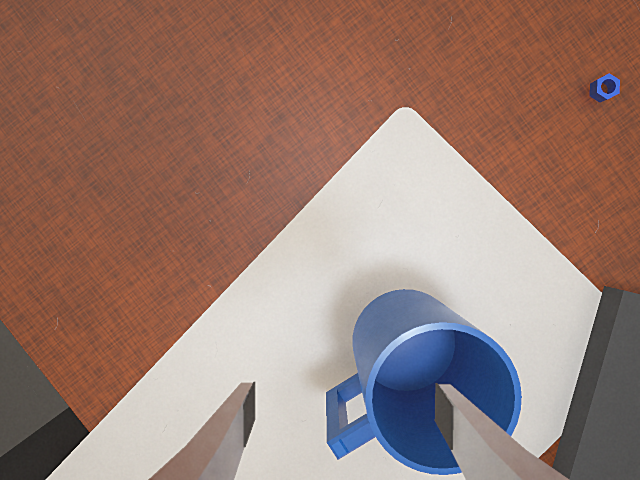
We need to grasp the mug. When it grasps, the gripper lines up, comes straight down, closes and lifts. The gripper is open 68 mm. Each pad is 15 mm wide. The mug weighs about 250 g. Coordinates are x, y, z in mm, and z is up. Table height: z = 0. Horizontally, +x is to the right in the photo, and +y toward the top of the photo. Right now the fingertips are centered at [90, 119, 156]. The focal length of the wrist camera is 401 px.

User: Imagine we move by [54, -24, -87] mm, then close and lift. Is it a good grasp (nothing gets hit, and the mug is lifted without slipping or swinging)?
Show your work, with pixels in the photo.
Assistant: Open fingertips: [371, 374] and [486, 375]
Their height above the table: 69 mm
Way in: a finger hits the mug at [513, 385].
Answer: No

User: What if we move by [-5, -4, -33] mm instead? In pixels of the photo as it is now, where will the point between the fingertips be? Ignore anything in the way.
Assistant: [331, 378]

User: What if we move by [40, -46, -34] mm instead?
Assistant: [425, 464]

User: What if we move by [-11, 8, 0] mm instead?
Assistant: [315, 379]
